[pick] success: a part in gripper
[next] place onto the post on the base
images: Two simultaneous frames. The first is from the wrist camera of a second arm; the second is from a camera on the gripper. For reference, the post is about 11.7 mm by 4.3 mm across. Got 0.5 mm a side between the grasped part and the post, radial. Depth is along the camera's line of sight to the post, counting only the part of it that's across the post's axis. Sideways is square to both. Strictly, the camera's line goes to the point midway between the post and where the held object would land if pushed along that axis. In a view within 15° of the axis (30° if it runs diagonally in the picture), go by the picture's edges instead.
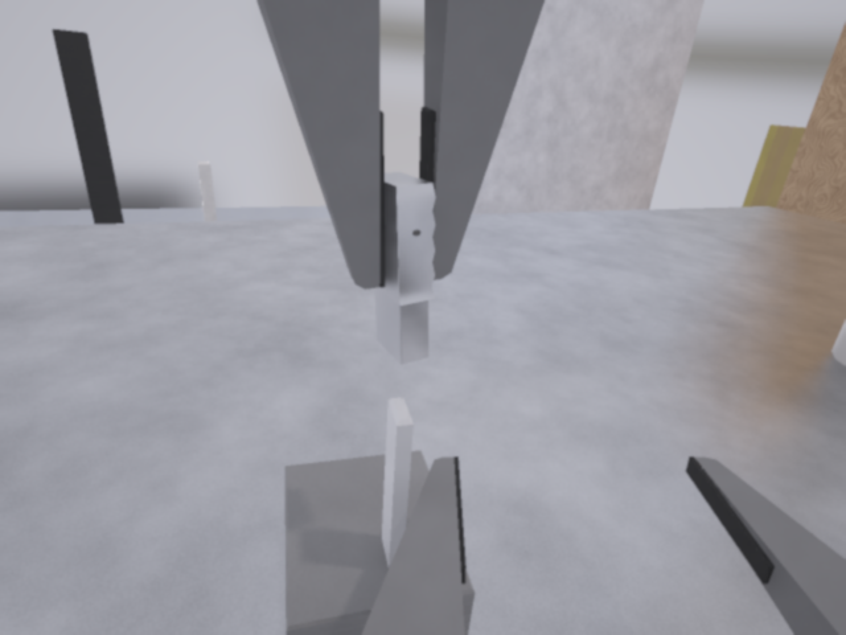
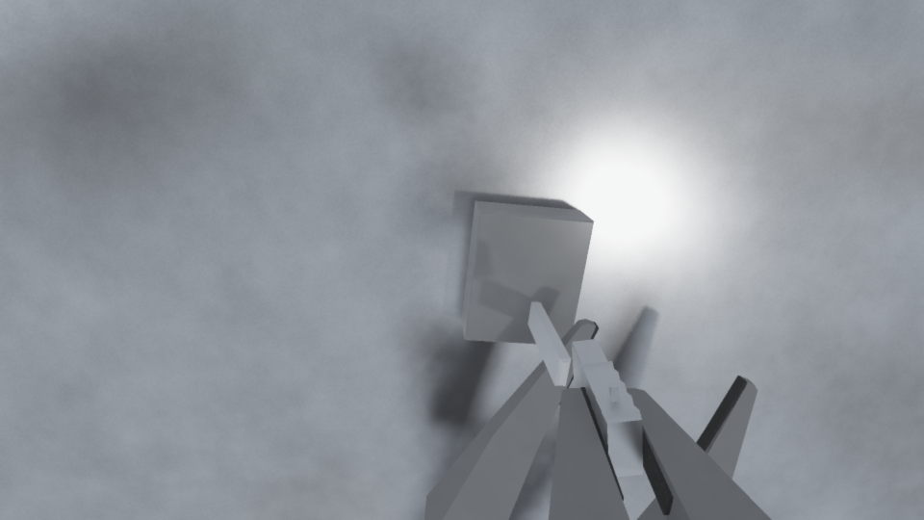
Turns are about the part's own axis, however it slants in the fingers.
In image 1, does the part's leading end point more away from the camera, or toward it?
Away

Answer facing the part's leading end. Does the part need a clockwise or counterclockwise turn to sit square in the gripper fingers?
Counterclockwise

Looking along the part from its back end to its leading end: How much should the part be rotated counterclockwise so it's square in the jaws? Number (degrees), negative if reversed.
-7.5

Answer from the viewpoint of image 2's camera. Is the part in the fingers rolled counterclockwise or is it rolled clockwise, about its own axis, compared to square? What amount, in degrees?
Counterclockwise, 7.5 deg

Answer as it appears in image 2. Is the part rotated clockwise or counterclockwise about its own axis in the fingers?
Counterclockwise
